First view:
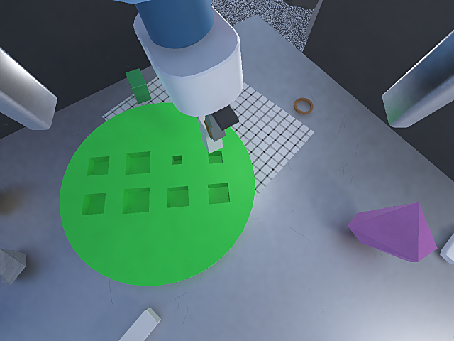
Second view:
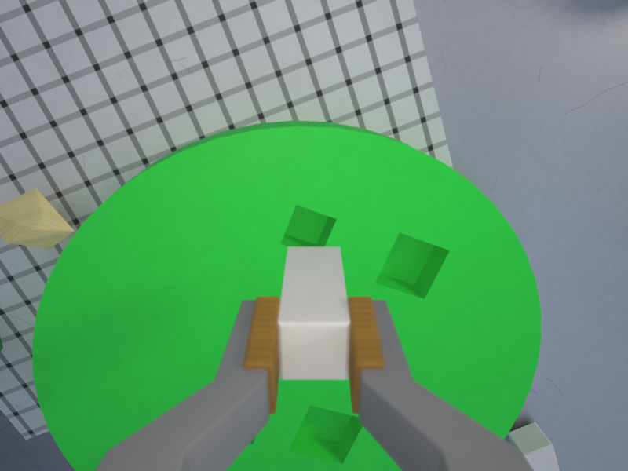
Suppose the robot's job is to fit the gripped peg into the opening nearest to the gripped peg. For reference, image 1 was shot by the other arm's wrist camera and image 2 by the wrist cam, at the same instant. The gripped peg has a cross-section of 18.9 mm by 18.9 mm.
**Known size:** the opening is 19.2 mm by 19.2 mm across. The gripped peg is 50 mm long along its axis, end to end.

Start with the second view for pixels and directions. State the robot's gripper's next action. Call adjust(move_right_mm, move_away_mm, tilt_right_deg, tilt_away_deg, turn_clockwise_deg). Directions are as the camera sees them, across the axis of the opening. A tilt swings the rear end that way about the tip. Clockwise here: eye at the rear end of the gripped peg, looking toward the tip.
adjust(2.0, -2.4, 7, 0, 22)
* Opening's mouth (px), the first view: (215, 157)
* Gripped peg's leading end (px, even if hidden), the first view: (212, 145)
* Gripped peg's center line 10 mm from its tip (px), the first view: (212, 140)
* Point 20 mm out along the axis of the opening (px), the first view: (215, 150)
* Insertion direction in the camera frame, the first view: [-0.02, 0.40, 0.92]
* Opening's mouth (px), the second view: (308, 231)
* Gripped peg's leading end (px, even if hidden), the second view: (313, 269)
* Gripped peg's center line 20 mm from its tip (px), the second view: (313, 296)
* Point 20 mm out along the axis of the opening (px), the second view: (313, 248)
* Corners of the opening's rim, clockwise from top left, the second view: (296, 204), (336, 219), (320, 256), (280, 243)
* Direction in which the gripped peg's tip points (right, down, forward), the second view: [0.00, -0.38, 0.92]
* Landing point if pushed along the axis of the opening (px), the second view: (305, 237)
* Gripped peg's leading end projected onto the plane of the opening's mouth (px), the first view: (213, 157)
